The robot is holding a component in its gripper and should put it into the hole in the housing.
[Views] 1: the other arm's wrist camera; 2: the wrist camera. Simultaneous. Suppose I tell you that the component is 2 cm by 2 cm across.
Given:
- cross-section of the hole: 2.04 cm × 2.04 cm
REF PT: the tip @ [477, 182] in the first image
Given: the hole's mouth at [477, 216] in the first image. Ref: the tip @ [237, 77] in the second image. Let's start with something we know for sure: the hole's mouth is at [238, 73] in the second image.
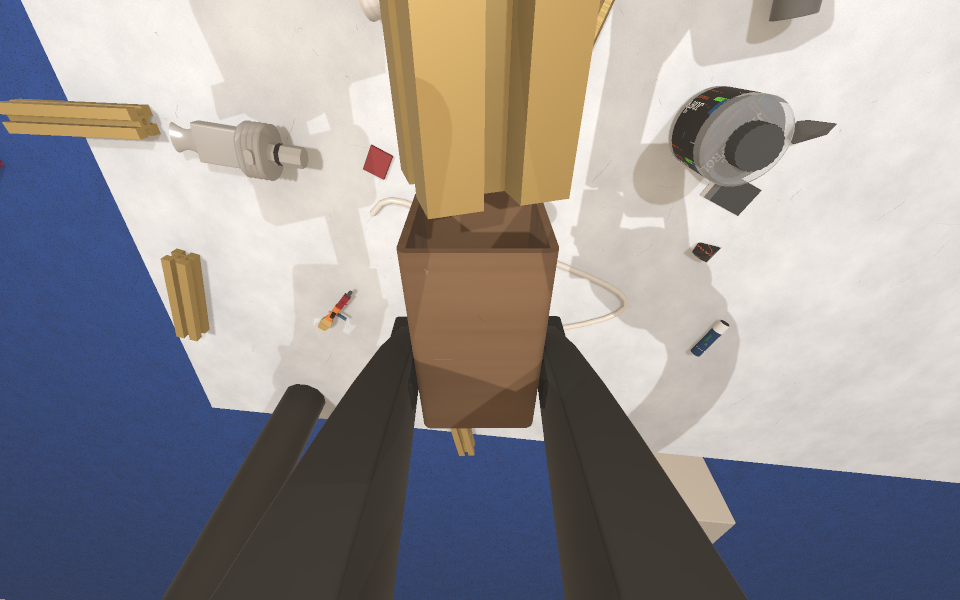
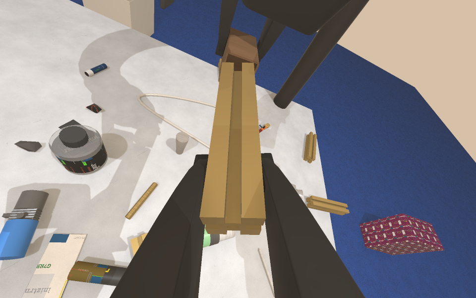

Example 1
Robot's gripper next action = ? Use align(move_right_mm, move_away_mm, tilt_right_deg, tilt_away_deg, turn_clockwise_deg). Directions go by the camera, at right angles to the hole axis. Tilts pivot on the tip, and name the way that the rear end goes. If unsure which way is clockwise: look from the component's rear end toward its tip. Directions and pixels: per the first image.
align(0.0, 0.0, 0, 0, 19)

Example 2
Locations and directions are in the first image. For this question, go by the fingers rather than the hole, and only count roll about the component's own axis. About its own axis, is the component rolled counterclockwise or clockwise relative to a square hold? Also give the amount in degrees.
0°
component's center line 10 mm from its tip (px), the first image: [477, 110]
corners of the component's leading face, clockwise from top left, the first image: [401, 169], [512, 157], [569, 198], [428, 219]
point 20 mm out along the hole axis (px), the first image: [477, 71]
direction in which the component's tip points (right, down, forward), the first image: [0.00, 0.79, 0.61]
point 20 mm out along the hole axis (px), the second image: [237, 89]
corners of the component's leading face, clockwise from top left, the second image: [222, 62], [253, 62], [251, 90], [223, 90]
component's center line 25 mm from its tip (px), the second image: [237, 100]
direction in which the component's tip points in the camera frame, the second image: [0.02, -0.78, 0.62]
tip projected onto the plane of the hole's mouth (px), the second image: [238, 73]
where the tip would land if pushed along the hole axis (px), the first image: [477, 217]
